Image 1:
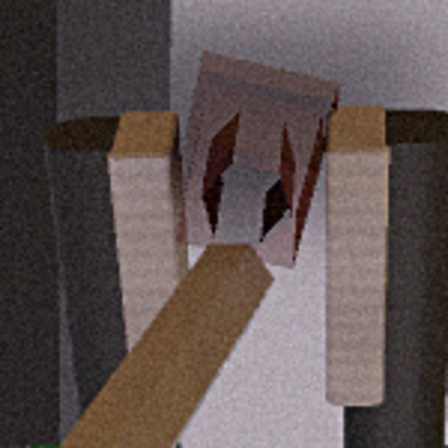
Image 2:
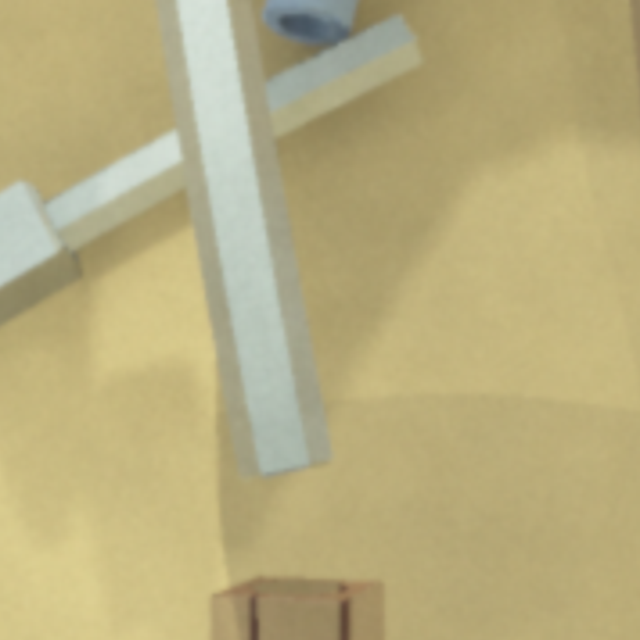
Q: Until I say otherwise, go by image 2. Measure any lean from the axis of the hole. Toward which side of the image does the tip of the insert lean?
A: Right
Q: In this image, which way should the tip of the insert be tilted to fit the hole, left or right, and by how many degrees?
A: Left, 10.9 degrees
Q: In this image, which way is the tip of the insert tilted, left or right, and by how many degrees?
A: Right, 10.9 degrees
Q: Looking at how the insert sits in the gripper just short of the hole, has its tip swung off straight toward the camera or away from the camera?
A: Its tip has swung 4.3° toward the camera.
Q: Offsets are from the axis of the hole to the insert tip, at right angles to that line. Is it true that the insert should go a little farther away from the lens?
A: Yes
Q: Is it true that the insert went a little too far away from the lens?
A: No
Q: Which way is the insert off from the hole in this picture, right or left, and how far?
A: Left, 1.1 mm
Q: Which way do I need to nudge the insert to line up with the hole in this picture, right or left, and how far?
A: Right, 1.1 mm
